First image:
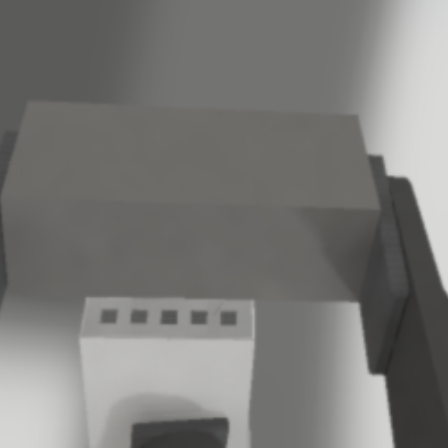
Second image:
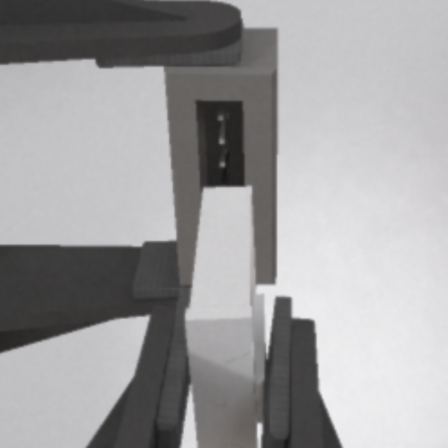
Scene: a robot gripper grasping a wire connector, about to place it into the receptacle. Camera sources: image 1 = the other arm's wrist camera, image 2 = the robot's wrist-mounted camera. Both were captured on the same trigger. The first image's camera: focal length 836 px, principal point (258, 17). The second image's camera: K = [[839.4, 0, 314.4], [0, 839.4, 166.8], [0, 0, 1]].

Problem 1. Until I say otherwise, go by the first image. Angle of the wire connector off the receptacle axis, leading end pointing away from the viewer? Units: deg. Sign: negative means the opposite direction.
-1.7
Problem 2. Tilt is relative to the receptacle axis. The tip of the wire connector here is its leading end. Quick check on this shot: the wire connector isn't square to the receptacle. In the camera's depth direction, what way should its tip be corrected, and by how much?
Away from the camera, 1.7°
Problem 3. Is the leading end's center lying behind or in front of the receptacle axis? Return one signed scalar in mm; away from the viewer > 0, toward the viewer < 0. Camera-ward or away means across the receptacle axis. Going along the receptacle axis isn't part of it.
2
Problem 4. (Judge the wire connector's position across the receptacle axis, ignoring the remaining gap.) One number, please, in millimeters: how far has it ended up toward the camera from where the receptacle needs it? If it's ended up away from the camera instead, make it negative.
-2 mm
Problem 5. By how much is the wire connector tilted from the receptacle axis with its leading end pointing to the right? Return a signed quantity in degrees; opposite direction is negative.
-2.1
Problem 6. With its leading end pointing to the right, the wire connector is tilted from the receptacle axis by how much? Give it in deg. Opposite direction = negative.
-2.1
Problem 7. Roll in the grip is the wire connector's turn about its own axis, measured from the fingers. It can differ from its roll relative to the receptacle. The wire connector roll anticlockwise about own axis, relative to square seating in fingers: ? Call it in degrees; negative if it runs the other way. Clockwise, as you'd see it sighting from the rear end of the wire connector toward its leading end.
7.2
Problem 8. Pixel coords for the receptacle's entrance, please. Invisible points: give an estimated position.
(215, 252)
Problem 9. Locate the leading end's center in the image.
(169, 317)
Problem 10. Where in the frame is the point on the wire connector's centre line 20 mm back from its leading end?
(169, 399)
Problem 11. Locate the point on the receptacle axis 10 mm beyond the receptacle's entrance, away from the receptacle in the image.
(210, 303)
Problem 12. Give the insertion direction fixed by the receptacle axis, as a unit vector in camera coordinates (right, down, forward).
[0.09, -0.85, -0.52]
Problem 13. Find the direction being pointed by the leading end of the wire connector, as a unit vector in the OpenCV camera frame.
[0.06, -0.83, -0.55]
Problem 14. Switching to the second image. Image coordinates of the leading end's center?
(231, 256)
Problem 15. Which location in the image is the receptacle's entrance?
(221, 169)
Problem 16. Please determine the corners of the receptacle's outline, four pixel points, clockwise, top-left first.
(195, 100), (243, 100), (245, 231), (202, 231)
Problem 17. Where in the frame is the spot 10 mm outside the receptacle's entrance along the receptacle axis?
(217, 204)
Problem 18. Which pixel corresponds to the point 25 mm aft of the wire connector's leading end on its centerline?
(225, 376)
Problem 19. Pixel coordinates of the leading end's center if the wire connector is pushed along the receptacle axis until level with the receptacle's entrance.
(237, 197)
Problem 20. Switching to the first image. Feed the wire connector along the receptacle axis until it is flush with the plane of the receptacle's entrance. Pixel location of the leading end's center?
(173, 237)
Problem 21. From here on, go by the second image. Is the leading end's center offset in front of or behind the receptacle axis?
Behind
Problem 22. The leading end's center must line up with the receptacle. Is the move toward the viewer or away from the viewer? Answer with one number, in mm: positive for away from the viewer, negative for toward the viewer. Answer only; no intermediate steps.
-5
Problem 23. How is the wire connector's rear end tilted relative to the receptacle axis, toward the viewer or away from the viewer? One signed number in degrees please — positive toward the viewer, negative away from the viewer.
2.4
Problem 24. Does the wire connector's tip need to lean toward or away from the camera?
It needs to lean toward the camera.
